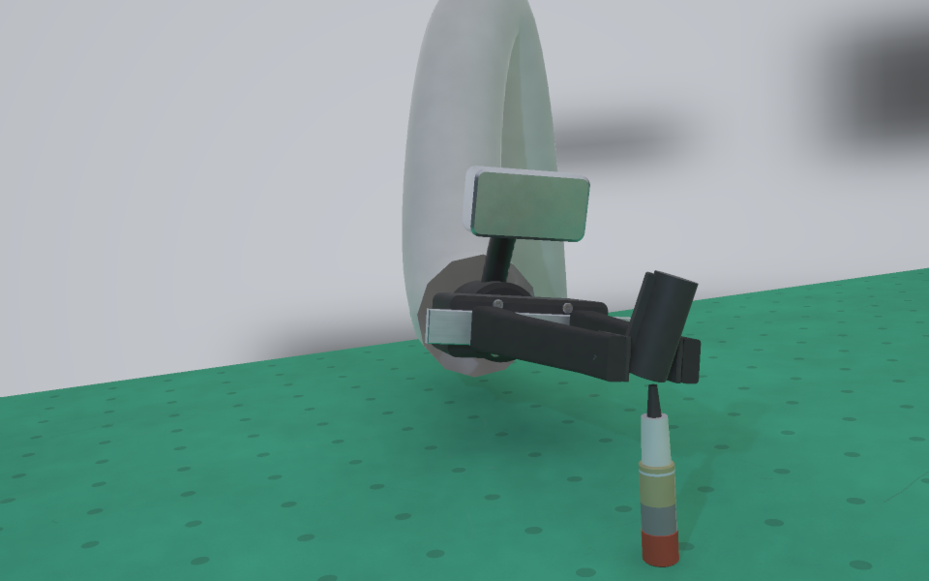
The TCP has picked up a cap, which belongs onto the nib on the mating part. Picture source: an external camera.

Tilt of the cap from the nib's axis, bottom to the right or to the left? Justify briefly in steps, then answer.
Bottom at (644, 374)
30 mm back along its center line: (673, 286)
If it were straight, that would be at (639, 282)
The difference has a component of 33.4 px to the right
At about 3.22 px/mm, that's 33.4 / 3.22 = 10.4 mm
Its upper end leans asin(10.4 / 30) = 20° that way, so its bottom points to the left
So: left
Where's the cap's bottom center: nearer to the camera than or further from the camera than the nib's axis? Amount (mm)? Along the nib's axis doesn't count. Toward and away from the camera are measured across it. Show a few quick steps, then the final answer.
Bottom at (644, 374), nib at (652, 385)
Gap along the axis ≈ 2.8 mm
Pushed straight on, it lands at (644, 383)
Its miss has a component of 1.9 px further from the camera
Scale that way ≈ 0.76 px/mm
Offset = 1.9 / 0.76 = 2.5 mm
So: 2.5 mm further
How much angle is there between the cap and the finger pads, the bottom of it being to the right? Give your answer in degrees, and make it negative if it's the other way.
-12
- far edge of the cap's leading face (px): (643, 371)
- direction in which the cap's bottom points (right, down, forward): [-0.28, 0.95, 0.13]
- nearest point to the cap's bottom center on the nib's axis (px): (652, 376)
